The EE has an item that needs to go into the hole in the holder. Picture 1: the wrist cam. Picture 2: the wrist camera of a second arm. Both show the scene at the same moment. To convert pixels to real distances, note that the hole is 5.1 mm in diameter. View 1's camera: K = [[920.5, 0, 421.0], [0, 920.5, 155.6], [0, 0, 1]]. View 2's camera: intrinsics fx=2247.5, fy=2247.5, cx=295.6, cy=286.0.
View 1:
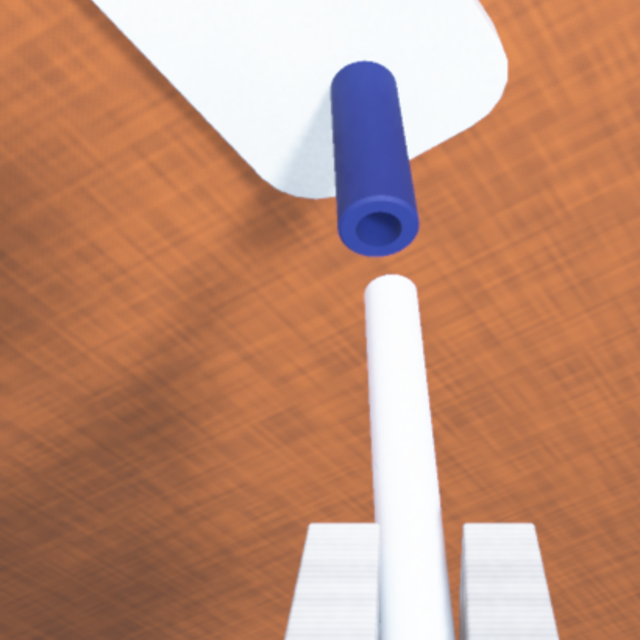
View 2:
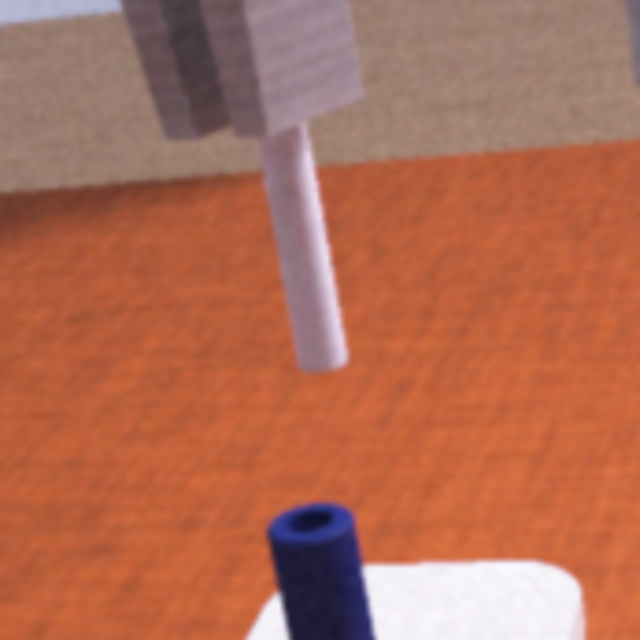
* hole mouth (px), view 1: (378, 229)
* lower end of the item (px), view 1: (390, 292)
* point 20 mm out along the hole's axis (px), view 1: (394, 371)
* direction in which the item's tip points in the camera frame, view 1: [-0.08, -0.58, 0.81]
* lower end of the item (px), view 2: (323, 365)
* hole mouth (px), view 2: (309, 521)
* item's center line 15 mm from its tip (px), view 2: (298, 225)
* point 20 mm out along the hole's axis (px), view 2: (275, 341)
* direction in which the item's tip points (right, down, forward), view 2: [0.17, 0.94, 0.29]
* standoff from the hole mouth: 15.2 mm
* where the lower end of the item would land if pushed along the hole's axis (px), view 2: (348, 499)
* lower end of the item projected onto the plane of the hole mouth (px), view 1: (378, 191)
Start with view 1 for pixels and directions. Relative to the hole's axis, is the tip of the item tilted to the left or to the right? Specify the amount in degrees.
1° right
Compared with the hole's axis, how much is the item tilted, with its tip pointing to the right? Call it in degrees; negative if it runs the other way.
1
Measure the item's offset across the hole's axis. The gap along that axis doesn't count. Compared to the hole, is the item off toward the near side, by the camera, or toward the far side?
Toward the near side, 5.5 mm.
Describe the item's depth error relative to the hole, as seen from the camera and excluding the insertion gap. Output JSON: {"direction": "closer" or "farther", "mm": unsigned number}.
{"direction": "closer", "mm": 5.5}
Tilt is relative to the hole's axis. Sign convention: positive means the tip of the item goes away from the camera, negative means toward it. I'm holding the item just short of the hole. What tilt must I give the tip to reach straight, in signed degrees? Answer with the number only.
-2
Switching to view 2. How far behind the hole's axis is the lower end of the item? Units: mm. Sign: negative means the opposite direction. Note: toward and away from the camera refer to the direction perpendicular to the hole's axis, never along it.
3.4
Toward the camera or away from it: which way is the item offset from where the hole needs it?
Away
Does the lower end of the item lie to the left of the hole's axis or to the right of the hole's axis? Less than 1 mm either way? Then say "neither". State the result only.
right
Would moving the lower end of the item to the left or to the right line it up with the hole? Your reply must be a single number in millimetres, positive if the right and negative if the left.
-4.3
